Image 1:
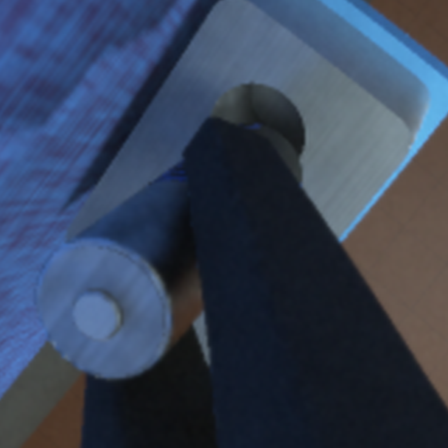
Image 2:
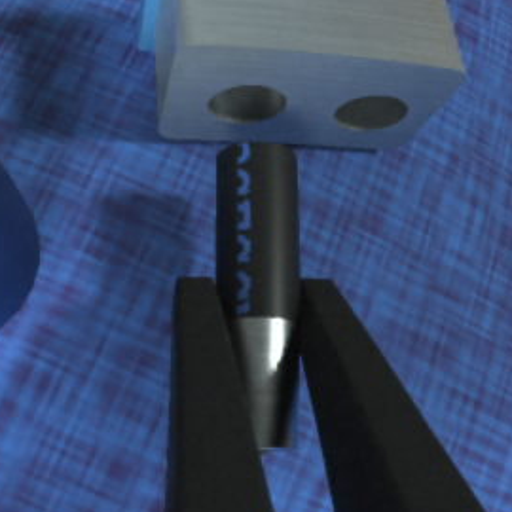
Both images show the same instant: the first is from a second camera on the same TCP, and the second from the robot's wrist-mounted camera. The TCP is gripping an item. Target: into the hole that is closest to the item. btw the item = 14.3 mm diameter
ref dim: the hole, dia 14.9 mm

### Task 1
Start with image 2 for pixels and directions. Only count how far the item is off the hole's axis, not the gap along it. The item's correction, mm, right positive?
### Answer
-0.8 mm
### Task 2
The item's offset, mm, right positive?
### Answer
0.8 mm
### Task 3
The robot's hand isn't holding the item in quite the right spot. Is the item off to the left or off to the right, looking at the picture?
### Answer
It's off to the right.
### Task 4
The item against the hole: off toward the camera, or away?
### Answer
toward the camera
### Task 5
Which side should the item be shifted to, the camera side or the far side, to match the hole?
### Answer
The far side, 3.5 mm.
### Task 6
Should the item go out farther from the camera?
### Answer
Yes
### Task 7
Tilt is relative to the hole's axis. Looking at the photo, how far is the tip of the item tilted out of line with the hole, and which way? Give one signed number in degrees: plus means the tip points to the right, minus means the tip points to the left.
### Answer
3°
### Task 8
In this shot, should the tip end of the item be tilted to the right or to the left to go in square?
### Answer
It should be tilted to the left.
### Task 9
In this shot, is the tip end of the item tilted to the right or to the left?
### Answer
It's tilted to the right.
